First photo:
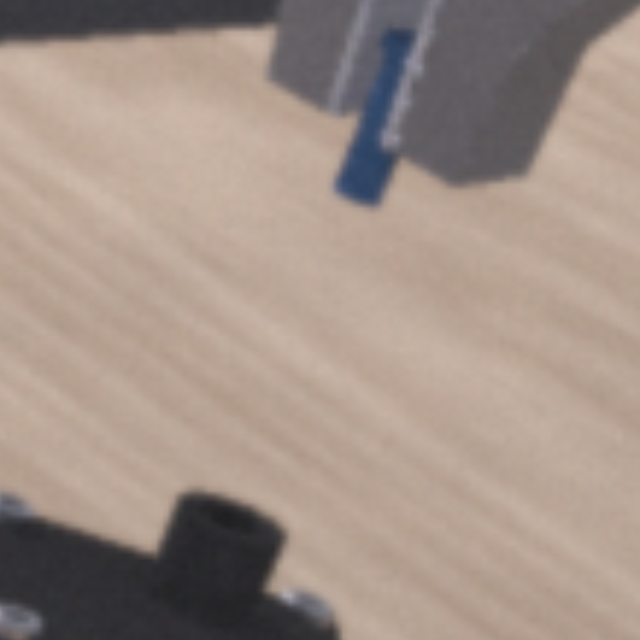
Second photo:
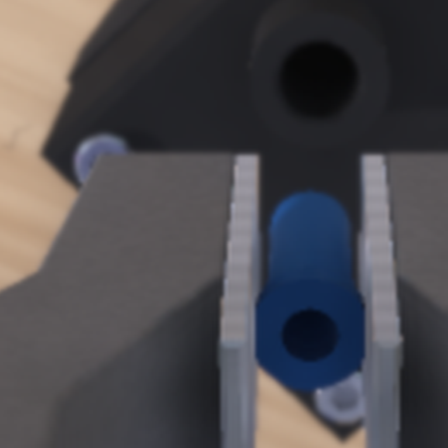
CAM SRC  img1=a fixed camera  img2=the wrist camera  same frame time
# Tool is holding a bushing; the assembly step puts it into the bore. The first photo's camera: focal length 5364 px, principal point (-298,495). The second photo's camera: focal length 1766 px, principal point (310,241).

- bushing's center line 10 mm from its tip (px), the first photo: (387,119)
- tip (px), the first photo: (356,196)
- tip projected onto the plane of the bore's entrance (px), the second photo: (310,78)
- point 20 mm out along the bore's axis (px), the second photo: (320,143)
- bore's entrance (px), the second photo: (319,81)
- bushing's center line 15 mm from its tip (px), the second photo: (310,305)
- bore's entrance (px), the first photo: (232,517)
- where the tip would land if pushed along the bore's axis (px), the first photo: (228,514)
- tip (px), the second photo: (310,228)
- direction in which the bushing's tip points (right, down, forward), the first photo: [-0.32, 0.88, 0.34]
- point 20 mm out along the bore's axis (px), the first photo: (292,369)
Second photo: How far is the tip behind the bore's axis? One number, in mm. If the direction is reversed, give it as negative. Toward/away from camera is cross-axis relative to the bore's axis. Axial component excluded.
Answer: 0
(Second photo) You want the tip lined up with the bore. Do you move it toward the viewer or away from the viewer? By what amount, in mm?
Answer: 0 mm
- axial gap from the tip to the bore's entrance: 42 mm
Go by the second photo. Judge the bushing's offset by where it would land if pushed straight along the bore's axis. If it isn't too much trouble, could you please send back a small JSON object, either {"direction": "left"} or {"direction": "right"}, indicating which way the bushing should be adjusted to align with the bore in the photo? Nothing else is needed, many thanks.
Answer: {"direction": "right"}
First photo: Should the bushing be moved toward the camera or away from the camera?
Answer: toward the camera
